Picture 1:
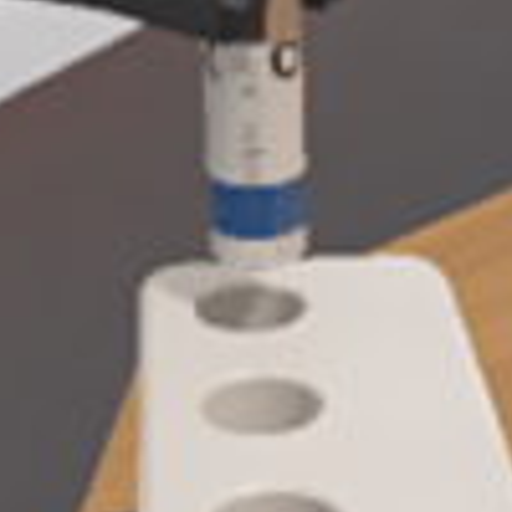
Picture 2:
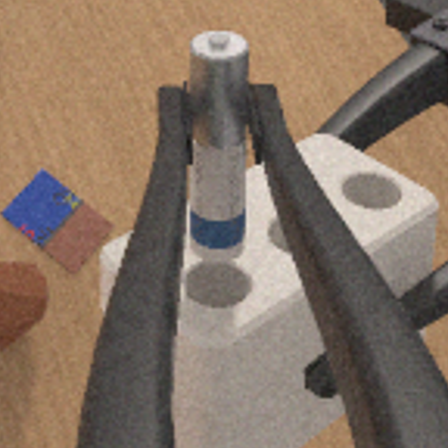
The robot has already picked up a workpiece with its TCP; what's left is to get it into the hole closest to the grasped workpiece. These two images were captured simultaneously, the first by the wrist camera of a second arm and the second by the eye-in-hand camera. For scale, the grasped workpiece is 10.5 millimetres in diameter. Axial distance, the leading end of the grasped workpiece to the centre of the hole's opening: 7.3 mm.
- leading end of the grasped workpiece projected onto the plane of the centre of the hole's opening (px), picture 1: [260, 309]
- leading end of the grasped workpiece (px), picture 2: [217, 245]
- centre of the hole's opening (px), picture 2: [217, 282]
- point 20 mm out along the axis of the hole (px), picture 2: [218, 195]
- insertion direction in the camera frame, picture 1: [0.03, 0.92, 0.39]
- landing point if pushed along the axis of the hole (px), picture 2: [217, 276]
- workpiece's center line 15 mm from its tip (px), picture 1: [254, 125]
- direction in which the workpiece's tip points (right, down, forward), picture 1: [0.05, 0.92, 0.38]
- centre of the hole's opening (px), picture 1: [249, 305]
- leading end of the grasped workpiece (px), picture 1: [259, 251]

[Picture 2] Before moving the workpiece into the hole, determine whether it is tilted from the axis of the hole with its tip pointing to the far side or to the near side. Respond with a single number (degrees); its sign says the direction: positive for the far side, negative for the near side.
1
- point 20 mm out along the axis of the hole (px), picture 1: [245, 142]

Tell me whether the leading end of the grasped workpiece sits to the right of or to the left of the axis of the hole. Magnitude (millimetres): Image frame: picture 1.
1.3 mm right
